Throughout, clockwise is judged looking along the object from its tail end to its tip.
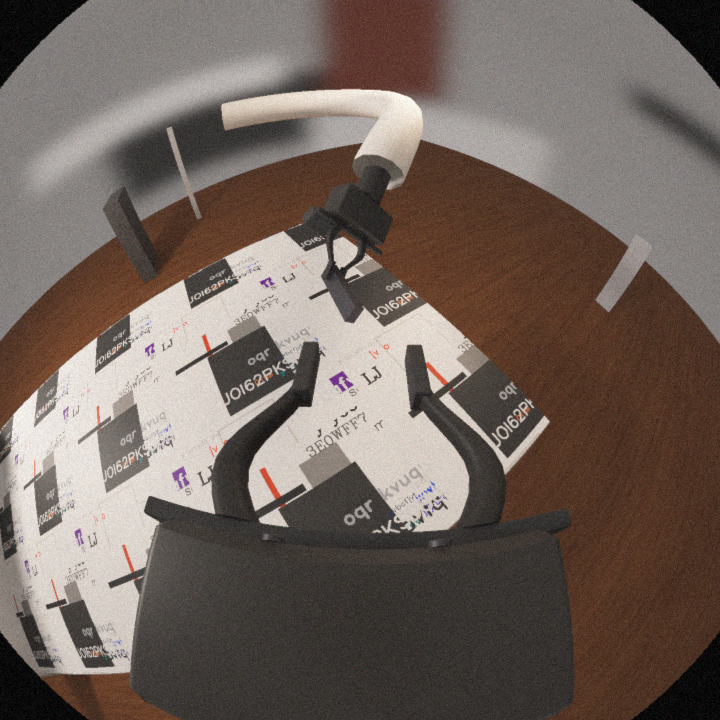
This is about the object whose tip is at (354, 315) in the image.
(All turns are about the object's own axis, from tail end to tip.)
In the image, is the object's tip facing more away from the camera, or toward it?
Toward
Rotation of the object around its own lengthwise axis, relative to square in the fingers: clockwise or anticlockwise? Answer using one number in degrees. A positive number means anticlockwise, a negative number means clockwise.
-10
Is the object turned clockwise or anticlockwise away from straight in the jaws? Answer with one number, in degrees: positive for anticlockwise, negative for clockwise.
-10
